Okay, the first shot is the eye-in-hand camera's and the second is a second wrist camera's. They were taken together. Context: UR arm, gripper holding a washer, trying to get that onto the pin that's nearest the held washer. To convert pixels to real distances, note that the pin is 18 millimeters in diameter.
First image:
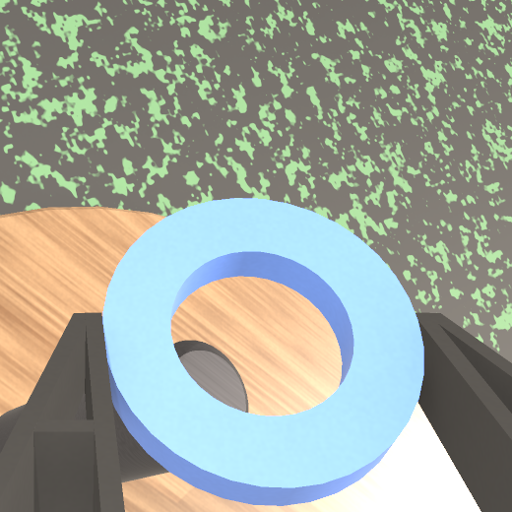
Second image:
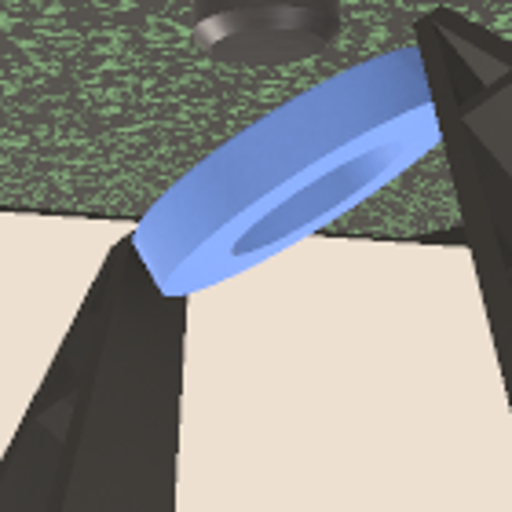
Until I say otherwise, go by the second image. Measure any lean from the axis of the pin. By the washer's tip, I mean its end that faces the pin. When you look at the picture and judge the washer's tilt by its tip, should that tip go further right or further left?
The tip should go further right.
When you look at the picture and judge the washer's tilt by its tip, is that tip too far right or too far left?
The tip is too far left.
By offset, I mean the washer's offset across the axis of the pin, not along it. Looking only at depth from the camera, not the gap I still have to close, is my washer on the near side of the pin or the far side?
It's on the far side.
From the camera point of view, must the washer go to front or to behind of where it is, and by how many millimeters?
To front, 3.7 mm
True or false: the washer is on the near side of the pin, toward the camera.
False
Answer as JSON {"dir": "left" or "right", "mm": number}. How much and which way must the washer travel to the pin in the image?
{"dir": "left", "mm": 1.8}
